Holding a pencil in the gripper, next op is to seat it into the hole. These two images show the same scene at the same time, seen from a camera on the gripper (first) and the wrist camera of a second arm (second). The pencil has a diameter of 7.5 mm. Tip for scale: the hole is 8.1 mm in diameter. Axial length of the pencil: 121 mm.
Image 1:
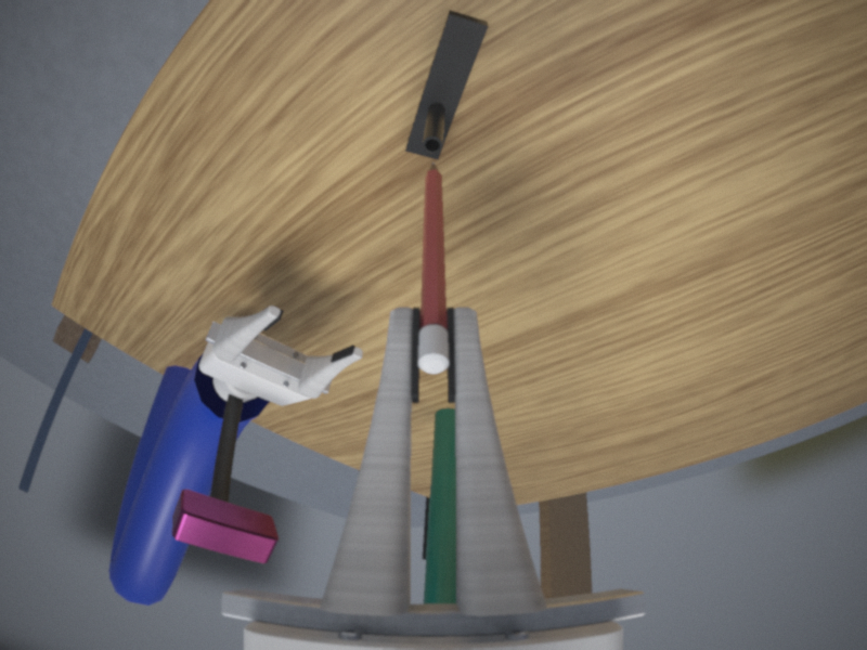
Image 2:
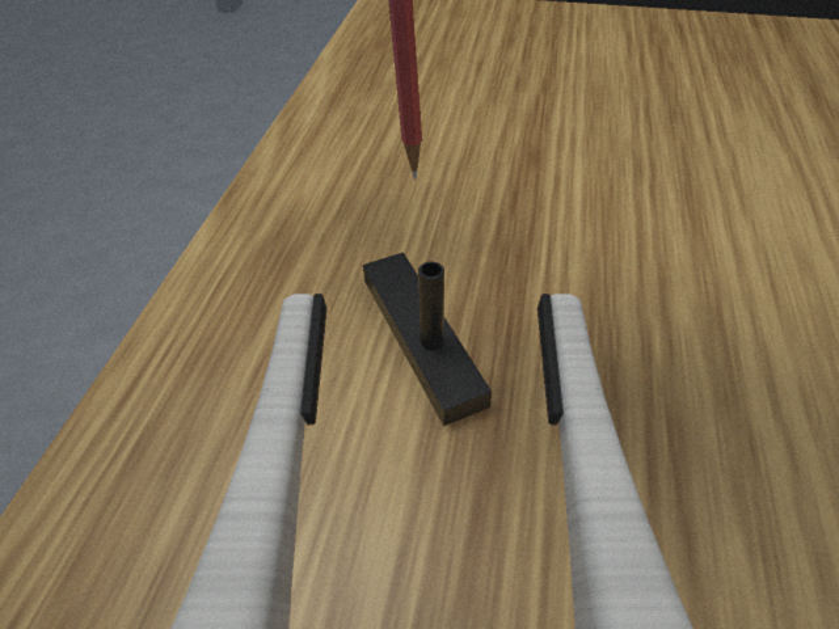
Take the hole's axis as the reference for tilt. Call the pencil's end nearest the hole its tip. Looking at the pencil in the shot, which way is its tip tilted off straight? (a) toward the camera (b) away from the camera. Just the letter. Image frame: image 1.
b
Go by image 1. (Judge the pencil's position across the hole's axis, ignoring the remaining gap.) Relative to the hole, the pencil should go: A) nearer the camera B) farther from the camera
B
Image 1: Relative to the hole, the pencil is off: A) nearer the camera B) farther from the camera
A
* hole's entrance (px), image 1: [432, 145]
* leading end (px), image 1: [433, 162]
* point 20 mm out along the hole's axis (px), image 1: [430, 164]
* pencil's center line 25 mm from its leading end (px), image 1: [433, 186]
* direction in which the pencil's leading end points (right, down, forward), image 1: [0.00, -0.71, 0.71]
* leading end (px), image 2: [415, 179]
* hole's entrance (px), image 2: [431, 269]
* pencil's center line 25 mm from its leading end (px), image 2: [409, 113]
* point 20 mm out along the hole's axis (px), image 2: [430, 232]
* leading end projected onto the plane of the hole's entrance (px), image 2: [417, 252]
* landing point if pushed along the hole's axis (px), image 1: [437, 127]
